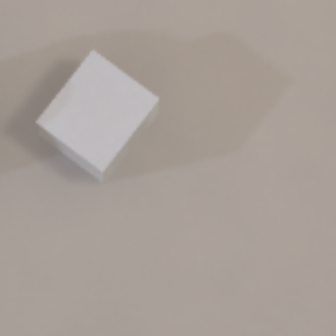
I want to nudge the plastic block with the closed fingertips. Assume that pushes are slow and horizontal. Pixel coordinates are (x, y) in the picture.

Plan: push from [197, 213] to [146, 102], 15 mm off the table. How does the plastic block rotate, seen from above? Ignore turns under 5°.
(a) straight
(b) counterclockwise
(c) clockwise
b
